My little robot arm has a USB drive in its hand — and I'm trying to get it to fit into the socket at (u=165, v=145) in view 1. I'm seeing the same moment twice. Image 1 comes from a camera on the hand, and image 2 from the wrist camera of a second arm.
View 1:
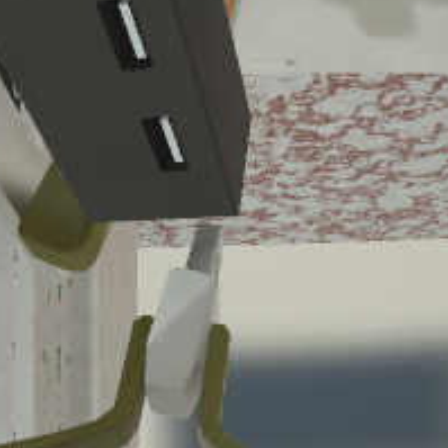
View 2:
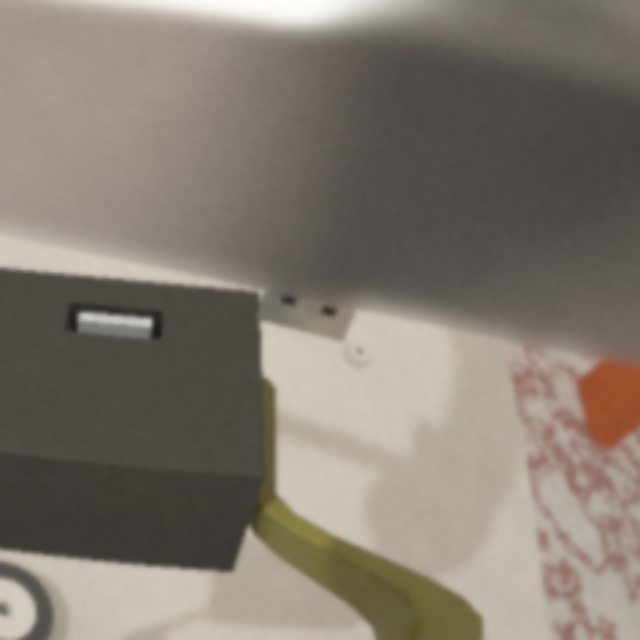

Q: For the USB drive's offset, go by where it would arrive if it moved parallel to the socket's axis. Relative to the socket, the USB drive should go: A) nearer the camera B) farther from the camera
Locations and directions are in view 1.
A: A
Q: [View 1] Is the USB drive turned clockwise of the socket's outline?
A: Yes.
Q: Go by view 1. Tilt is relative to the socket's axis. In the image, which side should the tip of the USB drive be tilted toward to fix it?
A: Left
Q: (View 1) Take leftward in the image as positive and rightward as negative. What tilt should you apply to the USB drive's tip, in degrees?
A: 5°
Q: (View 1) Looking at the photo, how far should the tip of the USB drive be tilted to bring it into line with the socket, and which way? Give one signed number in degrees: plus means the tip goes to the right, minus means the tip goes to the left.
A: -5°
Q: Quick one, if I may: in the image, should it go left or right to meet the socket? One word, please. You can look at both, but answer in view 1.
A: left
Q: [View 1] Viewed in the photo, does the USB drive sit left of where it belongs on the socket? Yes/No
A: No
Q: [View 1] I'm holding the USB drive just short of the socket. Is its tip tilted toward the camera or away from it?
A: Toward the camera.
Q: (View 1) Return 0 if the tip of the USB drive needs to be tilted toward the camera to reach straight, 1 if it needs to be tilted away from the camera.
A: 1
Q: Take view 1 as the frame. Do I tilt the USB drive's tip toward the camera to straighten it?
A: No.
